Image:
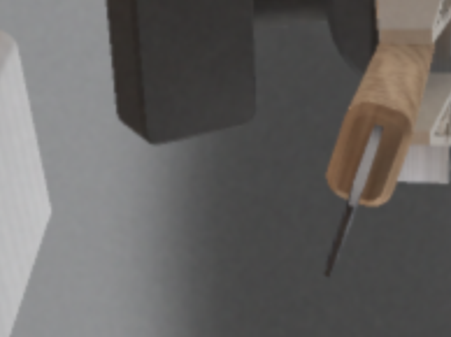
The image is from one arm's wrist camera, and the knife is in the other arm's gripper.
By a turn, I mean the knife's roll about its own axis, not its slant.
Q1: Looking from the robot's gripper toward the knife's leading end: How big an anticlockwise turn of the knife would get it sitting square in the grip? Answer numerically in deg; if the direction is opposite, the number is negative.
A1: -18

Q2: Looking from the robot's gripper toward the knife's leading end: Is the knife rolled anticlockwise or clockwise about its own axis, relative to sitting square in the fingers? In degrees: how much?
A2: anticlockwise, 18°

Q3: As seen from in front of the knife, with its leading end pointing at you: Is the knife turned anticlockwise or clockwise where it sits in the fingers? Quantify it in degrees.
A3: clockwise, 18°

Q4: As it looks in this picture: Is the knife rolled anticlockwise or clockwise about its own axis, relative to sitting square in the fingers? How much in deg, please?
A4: clockwise, 18°
